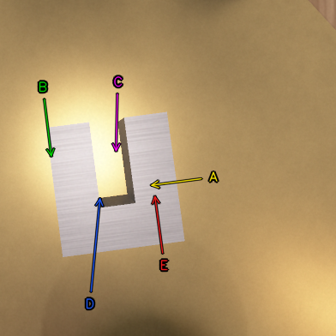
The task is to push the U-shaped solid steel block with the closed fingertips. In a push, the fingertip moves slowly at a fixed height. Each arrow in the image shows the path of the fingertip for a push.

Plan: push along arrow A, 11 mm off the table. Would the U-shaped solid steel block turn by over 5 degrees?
No.
